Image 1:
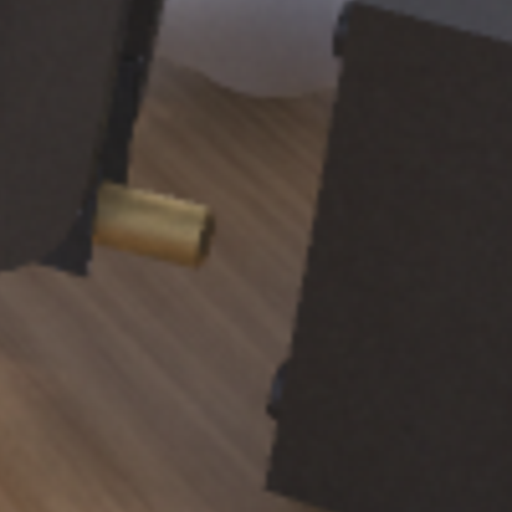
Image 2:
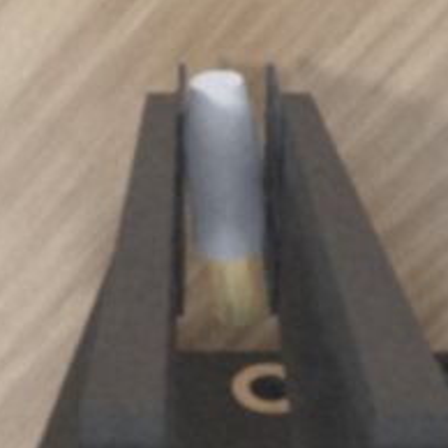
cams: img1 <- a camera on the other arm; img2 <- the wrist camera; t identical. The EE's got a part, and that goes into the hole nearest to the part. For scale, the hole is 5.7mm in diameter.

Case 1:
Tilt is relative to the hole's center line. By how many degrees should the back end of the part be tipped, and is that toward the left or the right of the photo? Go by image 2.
5°, toward the right.
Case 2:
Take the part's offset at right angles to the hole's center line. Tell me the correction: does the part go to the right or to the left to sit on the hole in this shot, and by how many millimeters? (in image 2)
To the right, 5 millimeters
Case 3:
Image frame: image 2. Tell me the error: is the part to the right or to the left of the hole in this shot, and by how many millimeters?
To the left, 5 millimeters
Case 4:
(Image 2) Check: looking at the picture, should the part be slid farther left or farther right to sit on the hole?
Farther right
